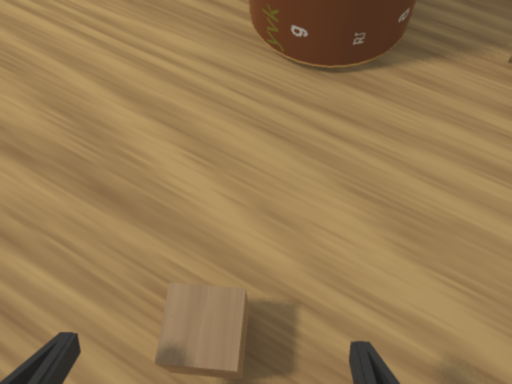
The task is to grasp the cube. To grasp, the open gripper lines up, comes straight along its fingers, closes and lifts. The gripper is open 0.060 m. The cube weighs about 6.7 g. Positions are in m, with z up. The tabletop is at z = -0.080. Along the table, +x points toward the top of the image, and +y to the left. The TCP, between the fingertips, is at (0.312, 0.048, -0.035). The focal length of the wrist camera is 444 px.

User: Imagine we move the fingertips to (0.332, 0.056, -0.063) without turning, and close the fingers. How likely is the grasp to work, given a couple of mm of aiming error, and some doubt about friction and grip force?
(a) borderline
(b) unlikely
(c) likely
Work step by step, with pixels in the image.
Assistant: Open fingertips: (103, 288) and (302, 293)
Their height above the table: 0.017 m
Way in: clear.
The fingers overlap it by 0.011 m from their tips.
Width at the pads: 0.022 m
Once gripped, the pads press on it head-on.
Weight: about 6.7 g
Center of mass: (206, 332)
The pads can hold that.
Answer: c
